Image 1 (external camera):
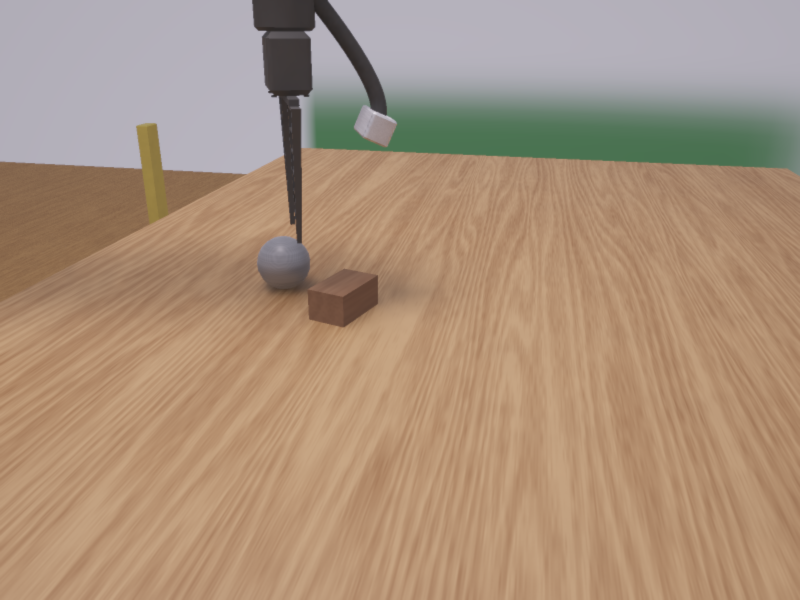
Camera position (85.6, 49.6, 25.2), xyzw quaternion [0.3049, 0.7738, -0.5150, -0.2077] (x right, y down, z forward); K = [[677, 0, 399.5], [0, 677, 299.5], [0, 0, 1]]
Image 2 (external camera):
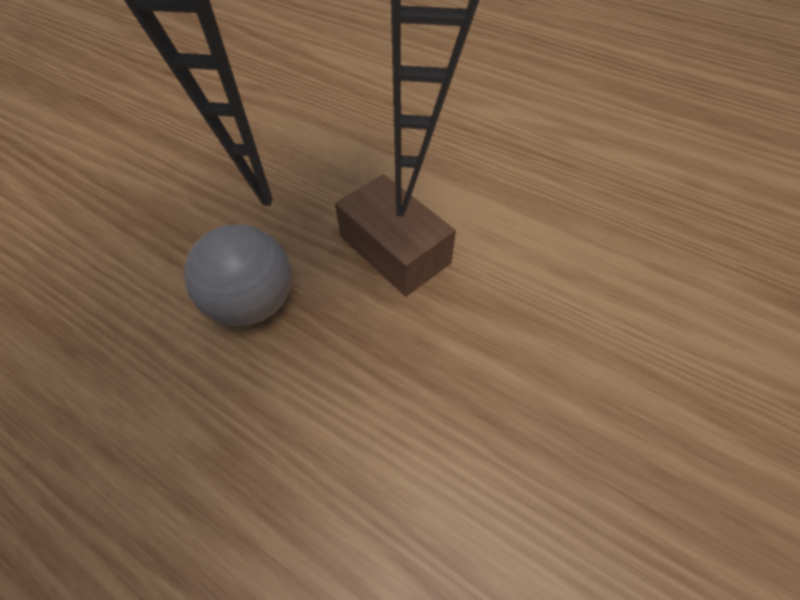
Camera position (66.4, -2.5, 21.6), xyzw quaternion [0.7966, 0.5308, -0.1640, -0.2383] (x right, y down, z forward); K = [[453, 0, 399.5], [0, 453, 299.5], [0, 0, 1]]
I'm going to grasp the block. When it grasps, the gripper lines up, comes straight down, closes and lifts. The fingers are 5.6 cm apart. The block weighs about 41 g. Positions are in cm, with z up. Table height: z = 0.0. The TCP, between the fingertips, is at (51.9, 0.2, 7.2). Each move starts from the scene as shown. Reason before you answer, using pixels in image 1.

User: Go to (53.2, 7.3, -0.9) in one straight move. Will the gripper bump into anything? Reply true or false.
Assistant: Path of the gripper's tip: (295, 233) to (335, 343)
Height above the table: 7.2 cm to -0.9 cm
After 7.3 cm, a finger hits the block at (319, 282).
Answer: true

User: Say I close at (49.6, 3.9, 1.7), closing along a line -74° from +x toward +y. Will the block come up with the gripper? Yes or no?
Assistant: Open fingertips: (319, 288) and (368, 300)
Their height above the table: 1.7 cm
Way in: clear.
The fingers overlap it by 1.3 cm from their tips.
Width at the pads: 3.6 cm
Once gripped, the pads press on it head-on.
Weight: about 41 g
Center of mass: (344, 296), 0.1 cm horizontally from the middle of where it's gripped
The pads can hold that.
Answer: Yes

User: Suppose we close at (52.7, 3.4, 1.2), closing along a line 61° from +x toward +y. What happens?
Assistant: Open fingertips: (308, 295) and (316, 319)
Their height above the table: 1.2 cm
Way in: clear.
The fingers overlap it by 1.8 cm from their tips.
They meet a corner or a slope.
That's too steep for friction to hold.
Answer: It slips out as the fingers close.
